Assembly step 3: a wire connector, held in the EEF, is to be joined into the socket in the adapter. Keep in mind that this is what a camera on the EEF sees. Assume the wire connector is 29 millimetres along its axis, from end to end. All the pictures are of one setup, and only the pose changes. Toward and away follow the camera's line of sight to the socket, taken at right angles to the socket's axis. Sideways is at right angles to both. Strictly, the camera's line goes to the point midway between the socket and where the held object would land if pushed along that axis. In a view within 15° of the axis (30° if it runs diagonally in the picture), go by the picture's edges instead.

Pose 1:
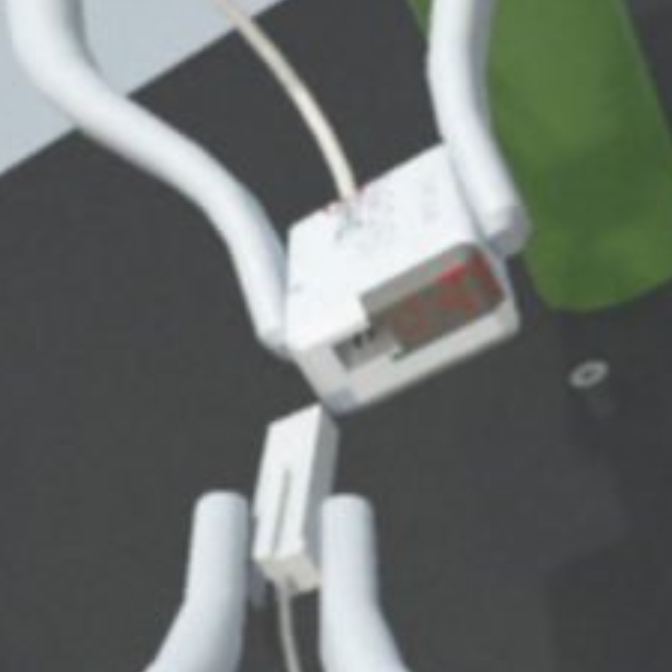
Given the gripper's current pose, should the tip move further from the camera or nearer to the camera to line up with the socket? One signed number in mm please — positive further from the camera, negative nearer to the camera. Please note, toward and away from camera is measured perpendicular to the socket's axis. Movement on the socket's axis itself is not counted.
-3.8

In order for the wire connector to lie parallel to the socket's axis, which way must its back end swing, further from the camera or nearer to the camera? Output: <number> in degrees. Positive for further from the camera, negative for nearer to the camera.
0

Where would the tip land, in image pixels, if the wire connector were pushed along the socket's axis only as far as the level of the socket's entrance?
(305, 376)

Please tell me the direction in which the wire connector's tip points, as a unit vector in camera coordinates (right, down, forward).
[0.13, -0.62, 0.77]

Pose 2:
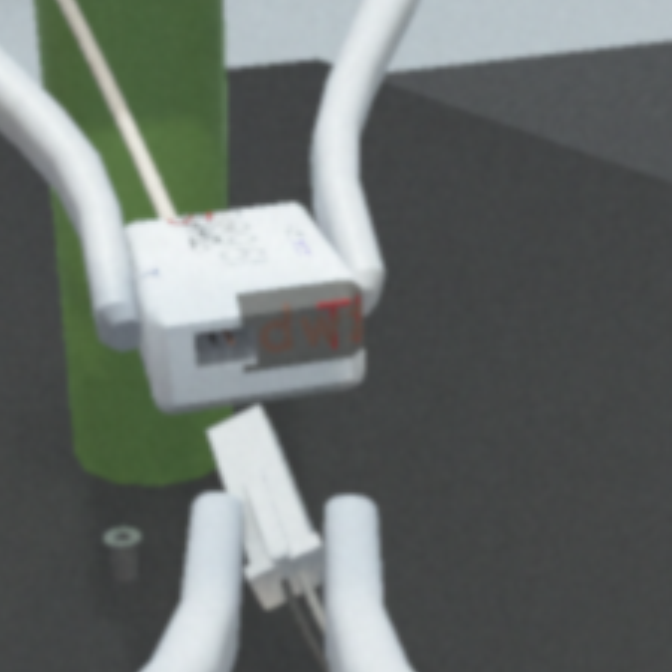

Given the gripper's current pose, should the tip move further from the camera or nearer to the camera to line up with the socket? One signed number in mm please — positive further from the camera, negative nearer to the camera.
-7.4

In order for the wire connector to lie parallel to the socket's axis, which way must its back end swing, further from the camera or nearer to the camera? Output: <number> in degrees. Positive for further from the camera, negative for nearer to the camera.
-6

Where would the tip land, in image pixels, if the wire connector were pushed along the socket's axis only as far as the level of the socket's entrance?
(229, 404)

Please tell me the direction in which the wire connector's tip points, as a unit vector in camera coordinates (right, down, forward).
[-0.20, -0.60, 0.77]

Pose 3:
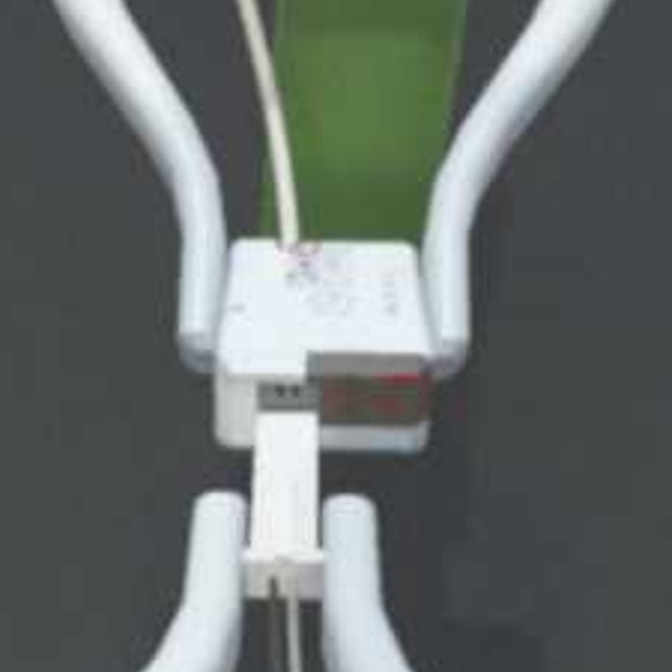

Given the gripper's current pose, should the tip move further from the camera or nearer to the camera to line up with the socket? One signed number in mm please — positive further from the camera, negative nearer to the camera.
0.0

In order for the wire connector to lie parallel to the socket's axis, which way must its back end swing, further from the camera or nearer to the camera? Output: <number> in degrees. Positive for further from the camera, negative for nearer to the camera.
0

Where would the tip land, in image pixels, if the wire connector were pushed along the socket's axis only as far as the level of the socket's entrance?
(287, 400)

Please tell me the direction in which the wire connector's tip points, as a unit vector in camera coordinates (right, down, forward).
[0.04, -0.62, 0.78]

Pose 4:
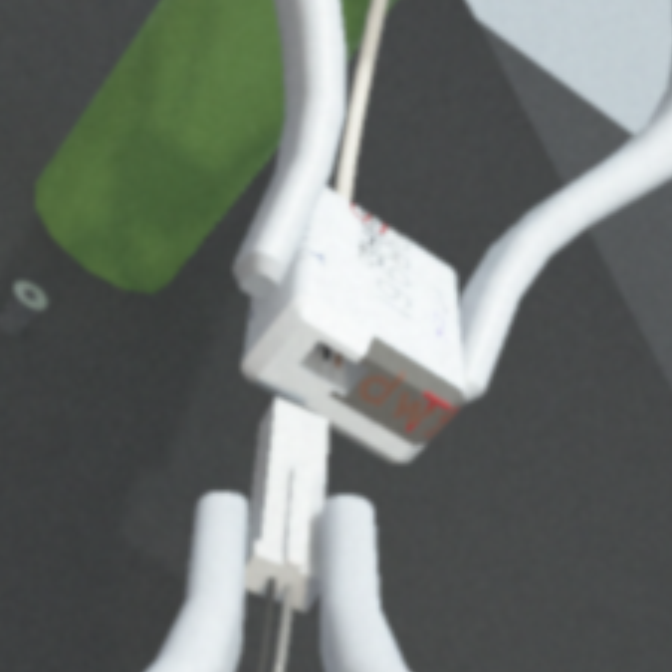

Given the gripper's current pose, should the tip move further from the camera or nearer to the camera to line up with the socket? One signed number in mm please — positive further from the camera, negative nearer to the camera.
-0.3

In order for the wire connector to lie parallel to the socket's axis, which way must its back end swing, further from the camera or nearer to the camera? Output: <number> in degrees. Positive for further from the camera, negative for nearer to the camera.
0

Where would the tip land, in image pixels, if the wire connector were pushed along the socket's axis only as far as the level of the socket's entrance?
(298, 368)

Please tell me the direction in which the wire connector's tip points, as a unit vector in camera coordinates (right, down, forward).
[0.07, -0.66, 0.75]

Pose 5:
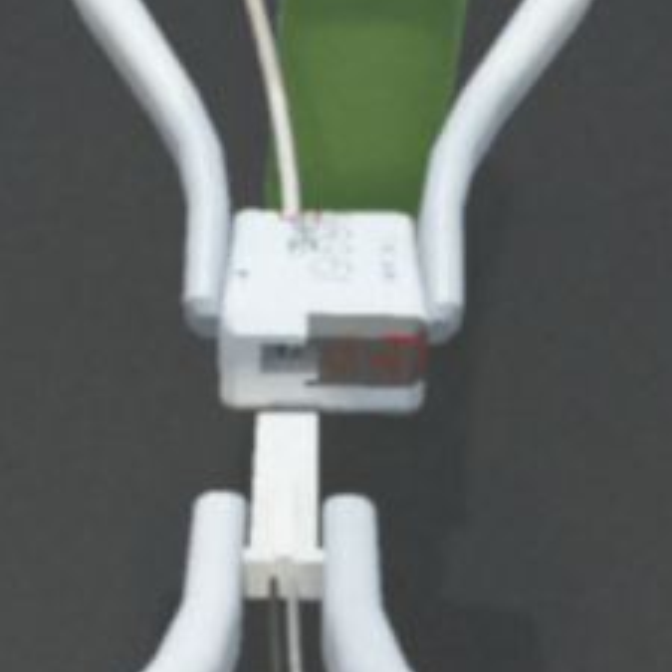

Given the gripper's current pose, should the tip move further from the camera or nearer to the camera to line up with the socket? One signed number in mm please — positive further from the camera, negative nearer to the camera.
-0.3

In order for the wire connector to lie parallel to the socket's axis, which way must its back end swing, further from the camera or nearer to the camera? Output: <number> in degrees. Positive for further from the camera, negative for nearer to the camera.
0

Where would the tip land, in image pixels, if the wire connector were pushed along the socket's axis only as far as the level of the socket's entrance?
(288, 363)

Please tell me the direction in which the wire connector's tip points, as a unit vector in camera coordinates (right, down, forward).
[0.04, -0.62, 0.78]

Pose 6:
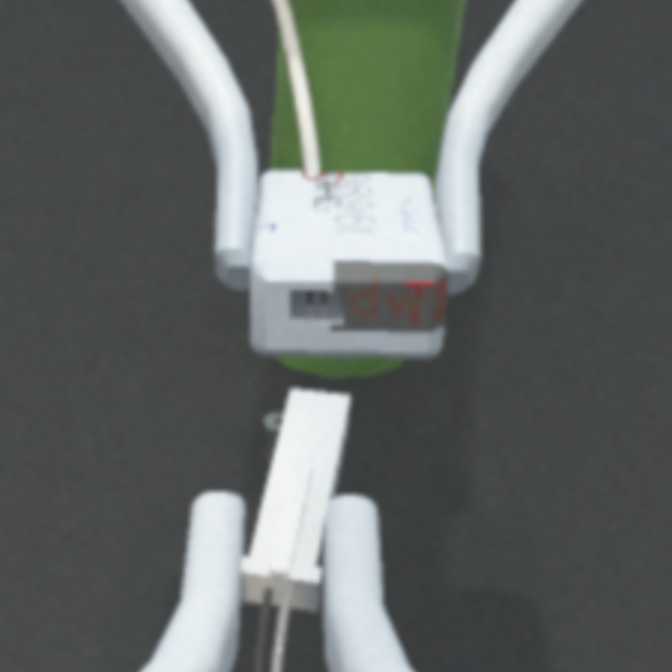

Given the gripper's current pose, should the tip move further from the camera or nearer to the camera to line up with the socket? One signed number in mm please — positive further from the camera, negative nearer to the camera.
2.2

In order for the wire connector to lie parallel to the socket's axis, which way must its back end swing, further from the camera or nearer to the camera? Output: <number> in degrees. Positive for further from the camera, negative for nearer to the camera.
-12

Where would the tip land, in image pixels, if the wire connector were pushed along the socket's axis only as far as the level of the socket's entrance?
(318, 292)

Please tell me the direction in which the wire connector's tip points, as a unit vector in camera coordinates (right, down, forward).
[0.19, -0.75, 0.63]

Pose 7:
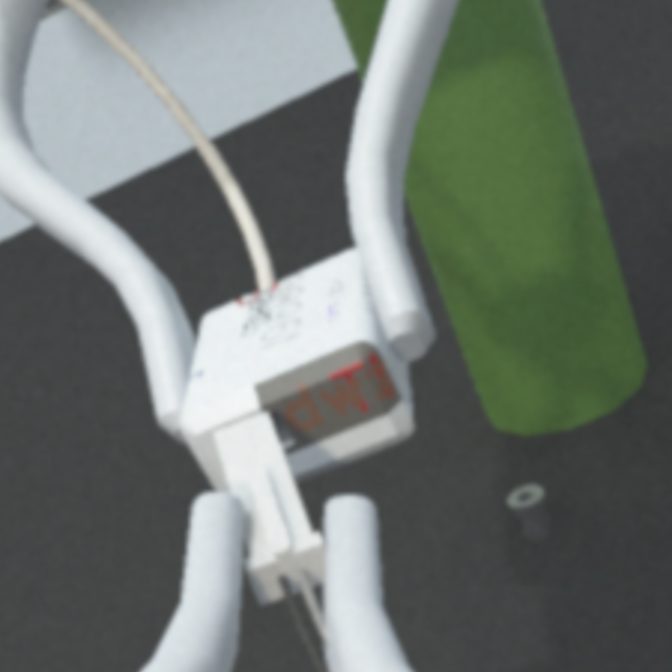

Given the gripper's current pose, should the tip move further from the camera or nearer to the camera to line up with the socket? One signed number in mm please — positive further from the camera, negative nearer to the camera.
2.4

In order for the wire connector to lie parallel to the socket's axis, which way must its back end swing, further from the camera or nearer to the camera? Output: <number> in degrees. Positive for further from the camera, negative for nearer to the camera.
0

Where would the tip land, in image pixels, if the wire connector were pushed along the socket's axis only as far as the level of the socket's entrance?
(247, 420)

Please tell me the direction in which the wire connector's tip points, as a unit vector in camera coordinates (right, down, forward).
[-0.17, -0.57, 0.80]

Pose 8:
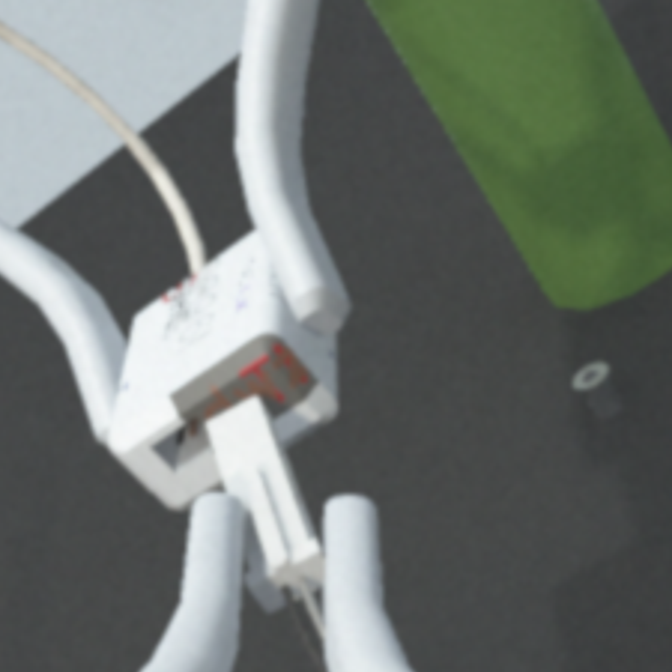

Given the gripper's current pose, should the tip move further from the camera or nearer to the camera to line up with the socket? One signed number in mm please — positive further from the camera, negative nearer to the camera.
6.1

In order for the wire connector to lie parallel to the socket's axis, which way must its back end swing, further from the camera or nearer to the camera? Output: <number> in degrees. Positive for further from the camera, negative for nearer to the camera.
-3

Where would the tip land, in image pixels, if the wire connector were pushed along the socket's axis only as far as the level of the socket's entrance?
(240, 410)

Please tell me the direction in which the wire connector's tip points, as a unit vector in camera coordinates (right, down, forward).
[-0.20, -0.66, 0.72]
